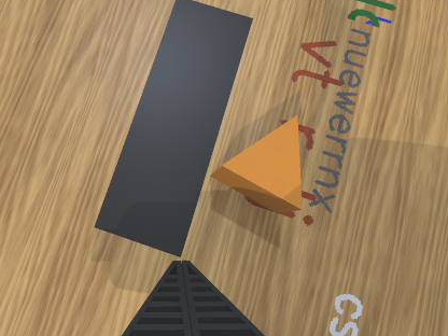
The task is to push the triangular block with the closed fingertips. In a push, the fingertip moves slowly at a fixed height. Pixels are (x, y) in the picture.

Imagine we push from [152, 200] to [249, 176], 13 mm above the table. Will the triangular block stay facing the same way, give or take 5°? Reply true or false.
false
